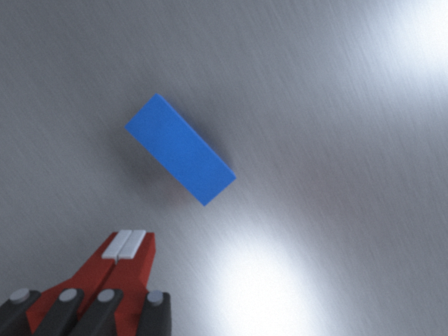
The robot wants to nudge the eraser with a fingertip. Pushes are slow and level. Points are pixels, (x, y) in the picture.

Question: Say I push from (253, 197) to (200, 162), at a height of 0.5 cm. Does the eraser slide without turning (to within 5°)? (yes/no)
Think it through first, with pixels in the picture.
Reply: In the picture, it goes mostly left.
The center of mass is at (183, 151).
The push's line passes through the center of mass.
Pushing left, through the center of mass, slides it with almost no turn.
Answer: yes
